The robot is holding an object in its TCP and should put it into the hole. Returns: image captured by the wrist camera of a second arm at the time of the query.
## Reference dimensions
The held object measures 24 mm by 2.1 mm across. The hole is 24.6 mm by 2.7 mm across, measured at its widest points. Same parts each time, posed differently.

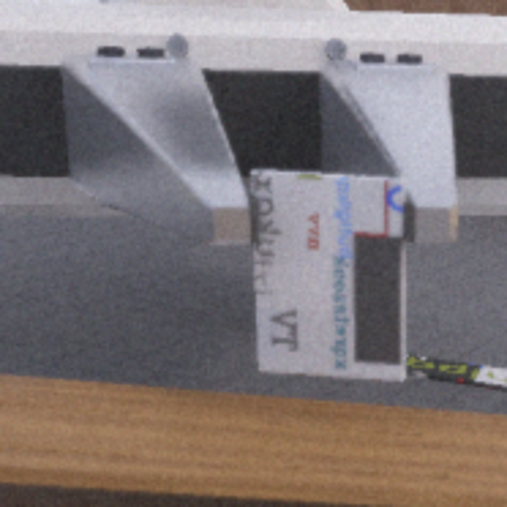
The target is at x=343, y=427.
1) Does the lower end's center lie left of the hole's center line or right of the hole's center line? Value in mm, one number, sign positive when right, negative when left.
-2.7

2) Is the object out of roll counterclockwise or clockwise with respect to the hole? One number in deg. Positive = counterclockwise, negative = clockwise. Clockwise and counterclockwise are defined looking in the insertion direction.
-22

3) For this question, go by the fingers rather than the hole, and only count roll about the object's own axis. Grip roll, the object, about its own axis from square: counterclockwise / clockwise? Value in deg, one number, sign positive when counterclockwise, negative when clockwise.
-22

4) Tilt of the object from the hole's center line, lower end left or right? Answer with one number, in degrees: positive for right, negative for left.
6

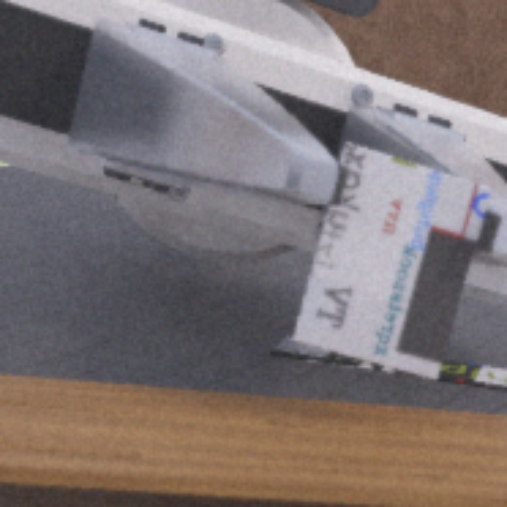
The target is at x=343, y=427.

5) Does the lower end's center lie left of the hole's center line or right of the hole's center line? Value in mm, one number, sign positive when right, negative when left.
2.5

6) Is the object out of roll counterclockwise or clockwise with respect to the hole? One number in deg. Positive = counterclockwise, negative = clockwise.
0

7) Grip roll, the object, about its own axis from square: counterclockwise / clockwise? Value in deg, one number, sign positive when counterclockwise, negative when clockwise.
-4

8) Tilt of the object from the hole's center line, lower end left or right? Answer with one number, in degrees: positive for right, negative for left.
-10

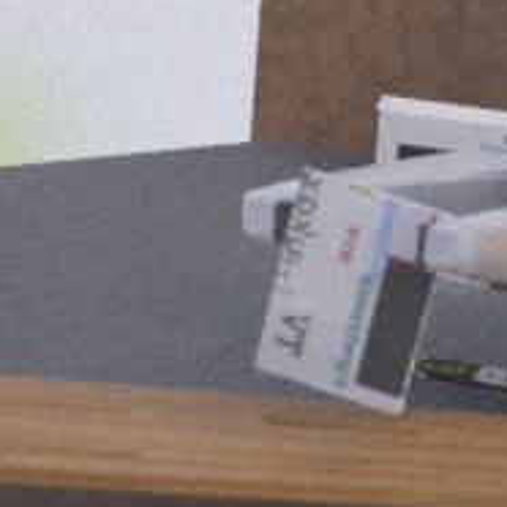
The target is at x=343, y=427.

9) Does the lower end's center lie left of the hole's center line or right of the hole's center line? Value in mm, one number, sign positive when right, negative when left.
-3.1

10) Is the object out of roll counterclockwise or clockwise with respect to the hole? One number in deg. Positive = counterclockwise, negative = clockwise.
-24

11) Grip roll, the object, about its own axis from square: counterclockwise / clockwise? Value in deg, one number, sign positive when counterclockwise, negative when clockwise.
17

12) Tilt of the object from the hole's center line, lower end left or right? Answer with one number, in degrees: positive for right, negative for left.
-9

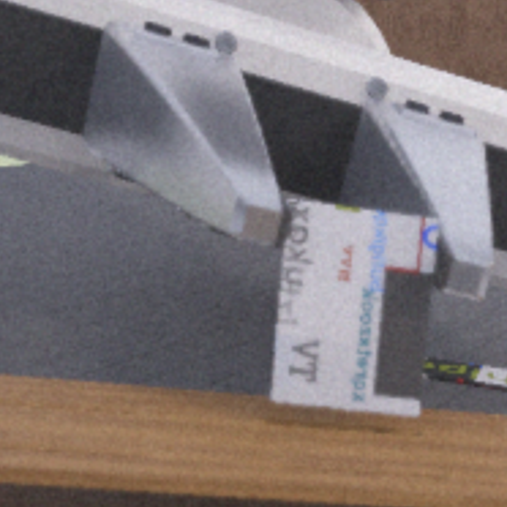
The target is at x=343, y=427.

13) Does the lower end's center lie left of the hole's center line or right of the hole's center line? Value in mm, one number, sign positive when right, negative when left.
0.0

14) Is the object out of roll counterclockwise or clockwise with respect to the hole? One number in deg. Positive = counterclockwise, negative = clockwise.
-1

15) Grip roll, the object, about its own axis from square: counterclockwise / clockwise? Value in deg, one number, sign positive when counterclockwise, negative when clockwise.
-2

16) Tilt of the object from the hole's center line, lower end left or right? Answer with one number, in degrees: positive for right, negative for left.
0

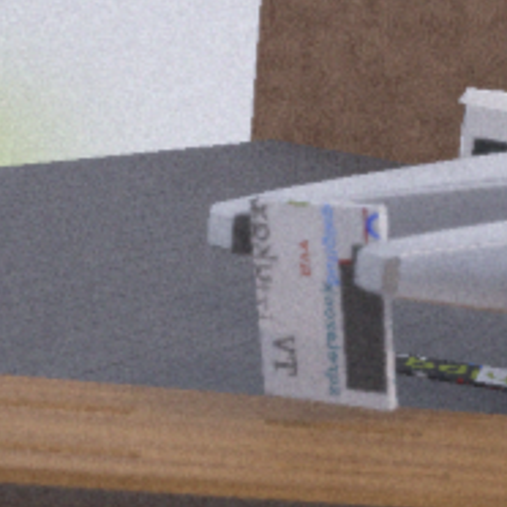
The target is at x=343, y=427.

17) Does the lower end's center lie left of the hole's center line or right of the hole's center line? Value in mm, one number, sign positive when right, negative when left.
-2.6

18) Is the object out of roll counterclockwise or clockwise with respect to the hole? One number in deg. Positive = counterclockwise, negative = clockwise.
-41

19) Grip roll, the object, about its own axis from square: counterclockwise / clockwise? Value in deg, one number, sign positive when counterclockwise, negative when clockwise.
11

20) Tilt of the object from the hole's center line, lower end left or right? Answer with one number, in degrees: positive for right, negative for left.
9

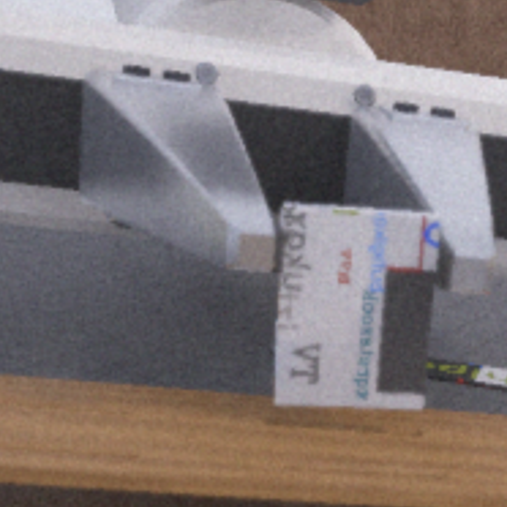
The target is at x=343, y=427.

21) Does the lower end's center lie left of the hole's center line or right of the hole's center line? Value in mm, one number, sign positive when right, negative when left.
0.5

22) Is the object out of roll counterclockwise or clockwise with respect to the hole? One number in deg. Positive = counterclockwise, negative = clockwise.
0

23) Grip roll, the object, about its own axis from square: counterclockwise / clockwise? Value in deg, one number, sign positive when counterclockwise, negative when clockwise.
0

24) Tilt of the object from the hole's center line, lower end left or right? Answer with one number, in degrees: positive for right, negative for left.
1

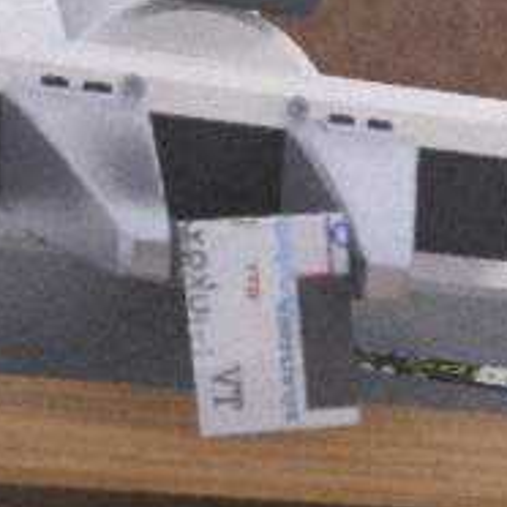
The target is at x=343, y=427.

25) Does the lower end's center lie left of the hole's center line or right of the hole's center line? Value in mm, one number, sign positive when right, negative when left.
-9.8

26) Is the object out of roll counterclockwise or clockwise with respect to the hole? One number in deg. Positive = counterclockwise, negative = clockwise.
0

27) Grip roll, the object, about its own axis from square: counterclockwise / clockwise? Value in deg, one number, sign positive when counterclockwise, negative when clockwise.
0

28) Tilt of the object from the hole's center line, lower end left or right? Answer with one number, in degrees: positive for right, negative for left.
9

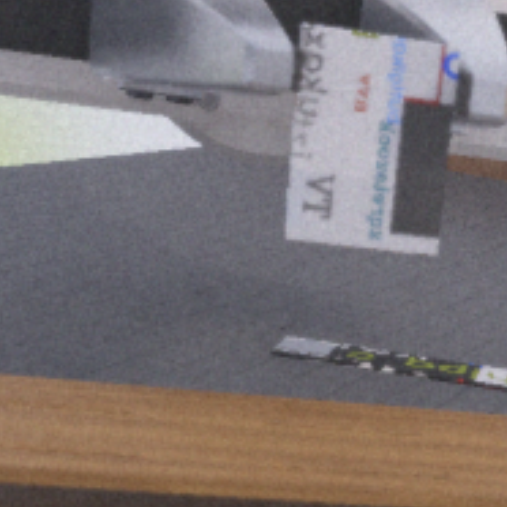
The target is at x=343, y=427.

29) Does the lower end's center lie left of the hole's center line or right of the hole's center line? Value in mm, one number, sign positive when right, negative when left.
0.0

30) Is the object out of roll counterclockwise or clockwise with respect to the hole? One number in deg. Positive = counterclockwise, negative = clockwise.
0

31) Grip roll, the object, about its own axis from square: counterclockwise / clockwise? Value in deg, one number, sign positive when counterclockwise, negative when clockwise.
0

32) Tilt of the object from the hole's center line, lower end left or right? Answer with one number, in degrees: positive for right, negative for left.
0
